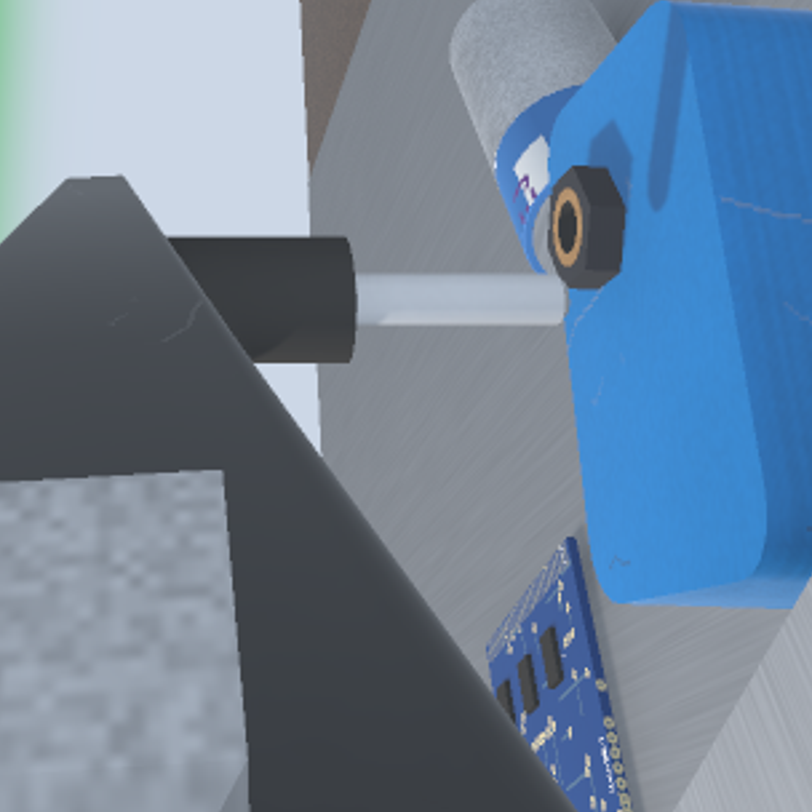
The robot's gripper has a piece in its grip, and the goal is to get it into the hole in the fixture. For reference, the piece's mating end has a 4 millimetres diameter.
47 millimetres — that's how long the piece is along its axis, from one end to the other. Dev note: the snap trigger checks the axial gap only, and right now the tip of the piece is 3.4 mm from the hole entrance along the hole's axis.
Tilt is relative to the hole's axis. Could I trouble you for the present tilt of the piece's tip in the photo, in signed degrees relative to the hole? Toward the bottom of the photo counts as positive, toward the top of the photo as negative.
-3°
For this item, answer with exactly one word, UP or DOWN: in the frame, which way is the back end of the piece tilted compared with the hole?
DOWN
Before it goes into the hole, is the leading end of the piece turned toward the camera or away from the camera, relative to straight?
toward
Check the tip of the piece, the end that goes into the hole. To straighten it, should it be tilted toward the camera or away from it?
Away from it
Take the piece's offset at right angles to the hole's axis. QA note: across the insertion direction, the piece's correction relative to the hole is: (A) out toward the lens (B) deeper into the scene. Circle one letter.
B
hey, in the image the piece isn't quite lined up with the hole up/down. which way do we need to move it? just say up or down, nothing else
up
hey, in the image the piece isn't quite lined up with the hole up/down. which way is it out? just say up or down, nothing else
down
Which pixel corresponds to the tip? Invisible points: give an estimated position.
(564, 298)
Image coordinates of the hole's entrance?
(567, 227)
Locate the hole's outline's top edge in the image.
(567, 200)
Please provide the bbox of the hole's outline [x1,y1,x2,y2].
[558, 200, 577, 253]
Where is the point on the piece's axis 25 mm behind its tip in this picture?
(260, 299)
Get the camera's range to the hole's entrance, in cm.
12.3 cm
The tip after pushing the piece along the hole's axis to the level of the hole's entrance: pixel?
(603, 300)
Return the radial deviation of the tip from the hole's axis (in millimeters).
10.2 mm
